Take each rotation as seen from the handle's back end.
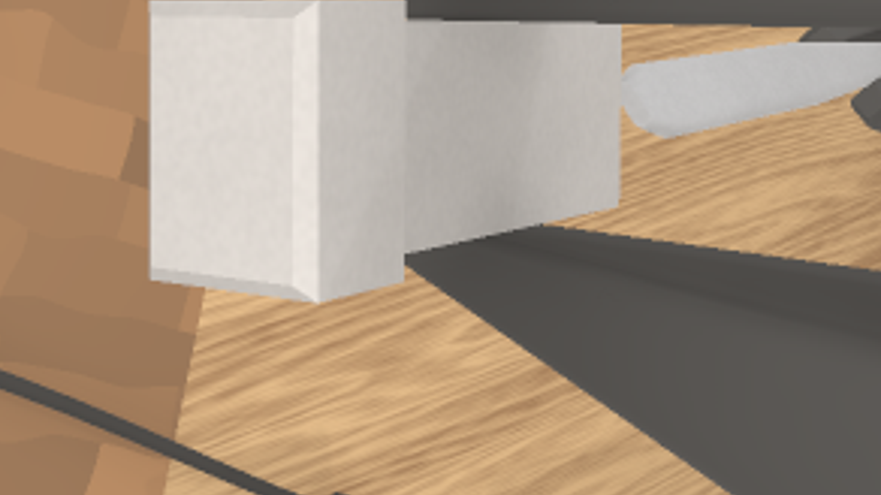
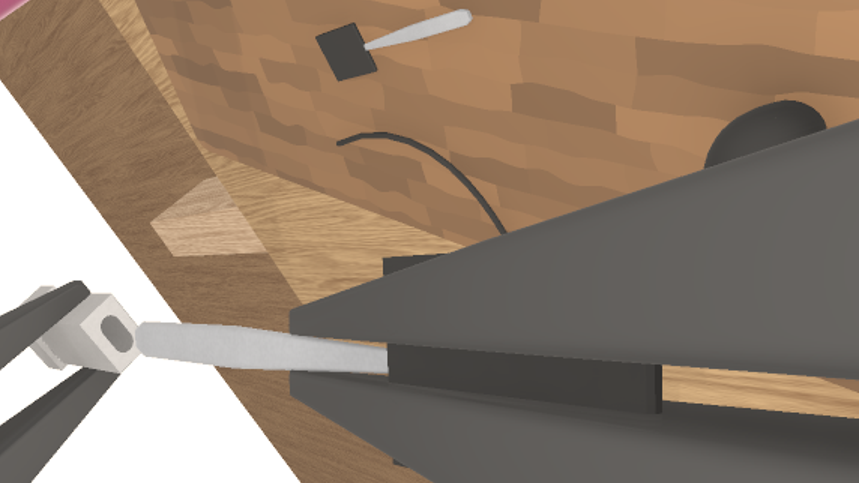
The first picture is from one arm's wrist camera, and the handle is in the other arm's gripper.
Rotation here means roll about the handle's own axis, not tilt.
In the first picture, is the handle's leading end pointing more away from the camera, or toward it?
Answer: Toward

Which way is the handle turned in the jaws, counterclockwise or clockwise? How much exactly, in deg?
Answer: Counterclockwise, 4 deg

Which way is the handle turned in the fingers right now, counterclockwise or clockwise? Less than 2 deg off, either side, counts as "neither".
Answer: Counterclockwise
